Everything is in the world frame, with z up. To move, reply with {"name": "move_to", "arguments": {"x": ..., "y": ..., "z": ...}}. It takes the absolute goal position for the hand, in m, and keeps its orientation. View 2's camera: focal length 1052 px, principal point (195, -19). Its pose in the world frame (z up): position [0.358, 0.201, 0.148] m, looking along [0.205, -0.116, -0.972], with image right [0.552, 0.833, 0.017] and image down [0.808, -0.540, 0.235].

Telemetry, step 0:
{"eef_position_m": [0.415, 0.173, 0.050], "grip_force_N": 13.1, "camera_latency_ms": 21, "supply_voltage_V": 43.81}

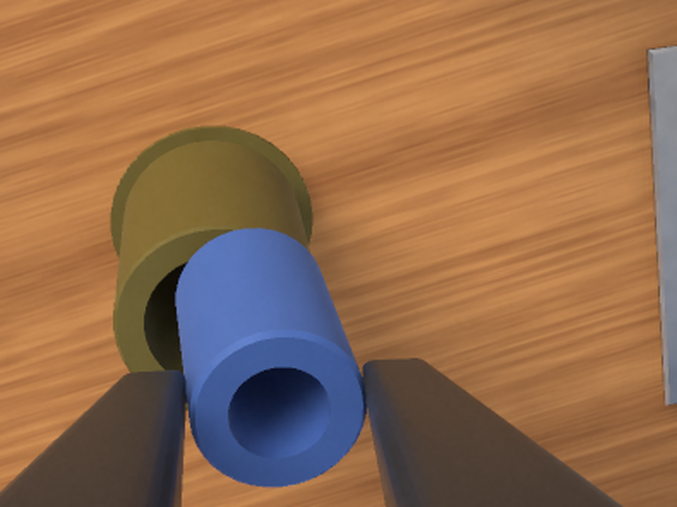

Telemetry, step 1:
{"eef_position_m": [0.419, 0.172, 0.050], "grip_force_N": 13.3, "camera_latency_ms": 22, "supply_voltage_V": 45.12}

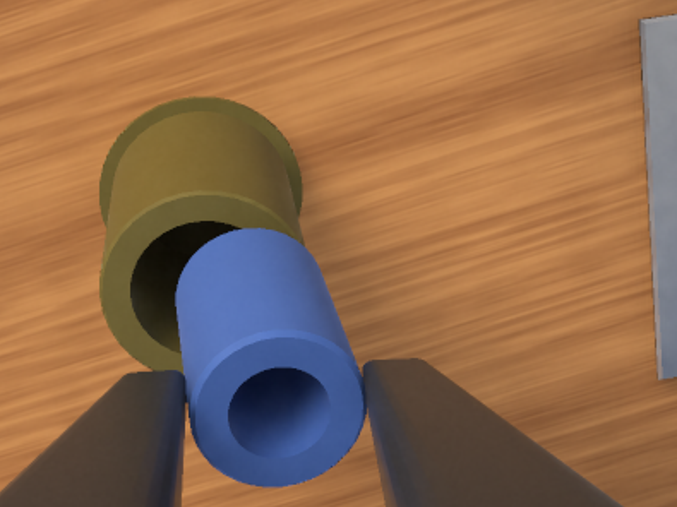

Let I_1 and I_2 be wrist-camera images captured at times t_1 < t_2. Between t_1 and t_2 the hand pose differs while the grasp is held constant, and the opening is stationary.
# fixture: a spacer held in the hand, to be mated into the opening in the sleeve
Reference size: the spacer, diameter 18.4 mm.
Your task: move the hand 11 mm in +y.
{"name": "move_to", "arguments": {"x": 0.419, "y": 0.183, "z": 0.050}}

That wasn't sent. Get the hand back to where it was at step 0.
{"name": "move_to", "arguments": {"x": 0.415, "y": 0.173, "z": 0.050}}

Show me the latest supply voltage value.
45.12 V

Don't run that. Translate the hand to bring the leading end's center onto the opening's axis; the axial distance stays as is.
{"name": "move_to", "arguments": {"x": 0.417, "y": 0.167, "z": 0.050}}
